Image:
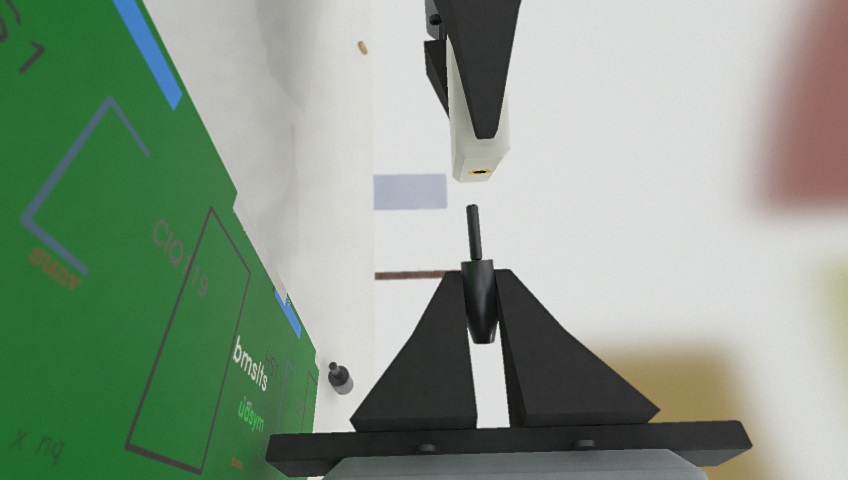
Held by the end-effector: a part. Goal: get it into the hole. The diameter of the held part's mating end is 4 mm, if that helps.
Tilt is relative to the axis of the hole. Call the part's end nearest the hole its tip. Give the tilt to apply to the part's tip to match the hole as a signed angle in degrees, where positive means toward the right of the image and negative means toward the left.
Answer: +2°
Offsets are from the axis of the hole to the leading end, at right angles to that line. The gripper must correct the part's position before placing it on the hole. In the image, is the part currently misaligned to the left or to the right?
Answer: To the left
